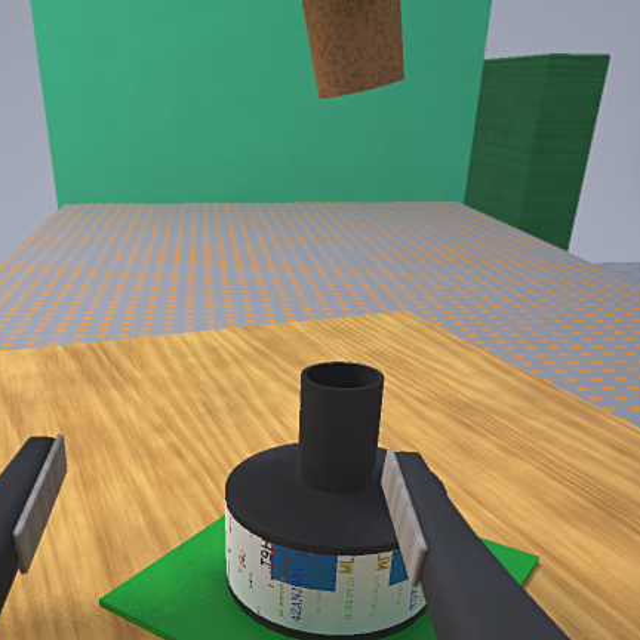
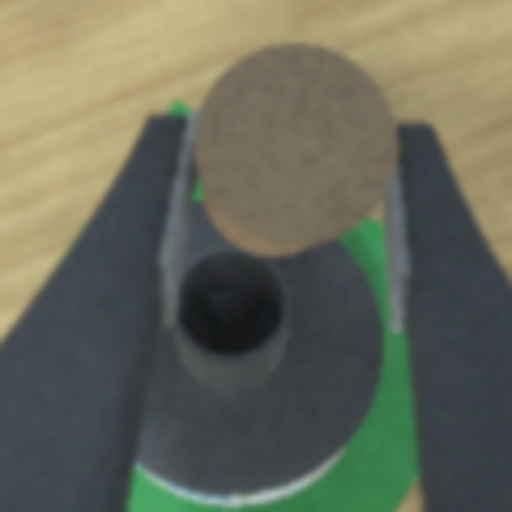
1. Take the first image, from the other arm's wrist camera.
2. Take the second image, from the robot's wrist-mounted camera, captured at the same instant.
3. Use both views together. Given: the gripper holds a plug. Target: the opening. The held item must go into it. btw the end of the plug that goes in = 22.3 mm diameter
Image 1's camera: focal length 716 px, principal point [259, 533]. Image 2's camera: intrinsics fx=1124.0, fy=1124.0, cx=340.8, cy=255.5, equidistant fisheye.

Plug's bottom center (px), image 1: [360, 88]
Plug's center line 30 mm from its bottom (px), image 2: [293, 147]
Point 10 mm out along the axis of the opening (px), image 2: [229, 291]
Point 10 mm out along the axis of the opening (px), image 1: [344, 343]
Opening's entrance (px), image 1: [342, 375]
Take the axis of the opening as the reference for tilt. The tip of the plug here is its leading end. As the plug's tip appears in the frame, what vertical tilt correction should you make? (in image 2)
Tip tilted down
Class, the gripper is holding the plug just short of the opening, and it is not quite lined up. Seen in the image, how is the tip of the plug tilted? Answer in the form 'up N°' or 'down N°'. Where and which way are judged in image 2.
up 12°
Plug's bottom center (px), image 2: [273, 182]
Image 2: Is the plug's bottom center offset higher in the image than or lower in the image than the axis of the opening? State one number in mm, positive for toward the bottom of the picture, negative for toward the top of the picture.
+0.5
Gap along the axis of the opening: 75.6 mm
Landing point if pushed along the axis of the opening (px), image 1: [341, 383]
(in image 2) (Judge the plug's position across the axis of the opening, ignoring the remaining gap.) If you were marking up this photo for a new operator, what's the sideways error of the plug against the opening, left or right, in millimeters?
Right, 6.9 mm
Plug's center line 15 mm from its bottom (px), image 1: [352, 14]
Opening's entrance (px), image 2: [230, 303]
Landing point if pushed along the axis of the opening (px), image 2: [263, 306]
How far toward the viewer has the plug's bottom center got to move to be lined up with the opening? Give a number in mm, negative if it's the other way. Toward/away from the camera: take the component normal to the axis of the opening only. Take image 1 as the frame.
-6.9
